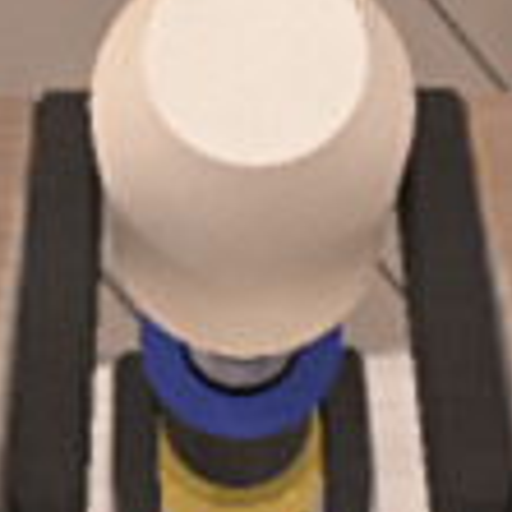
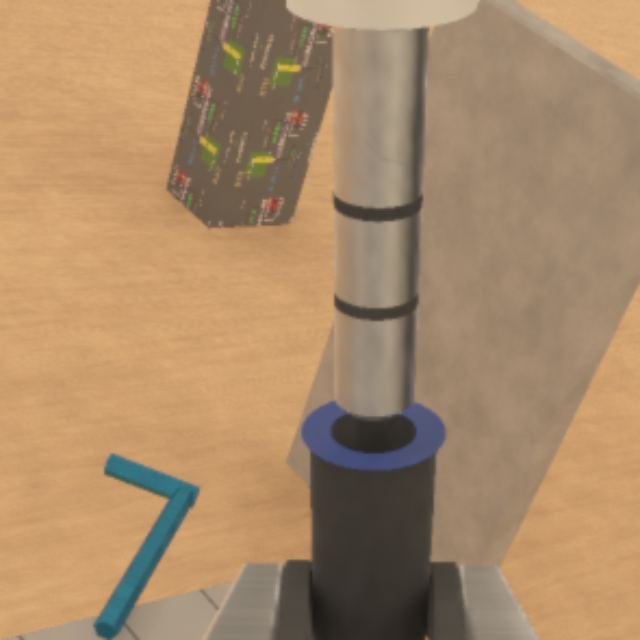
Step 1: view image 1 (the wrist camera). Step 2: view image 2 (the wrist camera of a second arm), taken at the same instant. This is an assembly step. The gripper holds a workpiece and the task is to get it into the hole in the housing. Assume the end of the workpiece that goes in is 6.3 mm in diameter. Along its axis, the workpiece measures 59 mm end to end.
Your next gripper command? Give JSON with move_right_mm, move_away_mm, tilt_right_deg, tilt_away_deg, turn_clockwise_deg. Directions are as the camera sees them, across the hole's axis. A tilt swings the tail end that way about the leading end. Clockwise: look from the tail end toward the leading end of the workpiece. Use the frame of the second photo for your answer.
{"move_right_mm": 0.0, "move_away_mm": 0.2, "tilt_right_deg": 0, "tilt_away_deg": 0, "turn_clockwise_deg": 0}
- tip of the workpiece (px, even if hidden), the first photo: (241, 333)
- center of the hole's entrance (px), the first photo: (240, 336)
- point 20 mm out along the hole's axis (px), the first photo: (244, 270)
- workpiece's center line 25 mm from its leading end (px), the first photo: (245, 245)
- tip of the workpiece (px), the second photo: (374, 406)
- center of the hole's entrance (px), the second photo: (373, 431)
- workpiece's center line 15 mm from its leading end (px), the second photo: (377, 224)
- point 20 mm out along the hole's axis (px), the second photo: (378, 187)
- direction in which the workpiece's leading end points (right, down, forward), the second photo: [0.00, 0.77, 0.64]
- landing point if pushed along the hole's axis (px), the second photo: (373, 432)
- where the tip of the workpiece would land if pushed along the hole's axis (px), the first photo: (240, 340)
